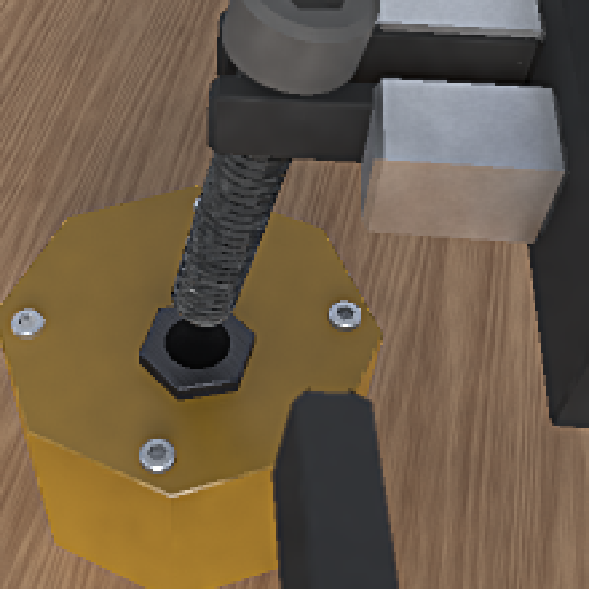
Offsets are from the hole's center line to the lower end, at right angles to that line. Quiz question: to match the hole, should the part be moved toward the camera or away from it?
Away from it
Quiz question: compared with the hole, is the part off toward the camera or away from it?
Toward it
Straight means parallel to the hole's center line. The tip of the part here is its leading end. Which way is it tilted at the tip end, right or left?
left
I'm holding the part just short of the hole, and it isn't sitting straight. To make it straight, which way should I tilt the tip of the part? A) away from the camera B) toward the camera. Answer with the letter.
B
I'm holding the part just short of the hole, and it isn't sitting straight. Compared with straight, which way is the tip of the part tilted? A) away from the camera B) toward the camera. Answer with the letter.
A
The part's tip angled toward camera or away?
away
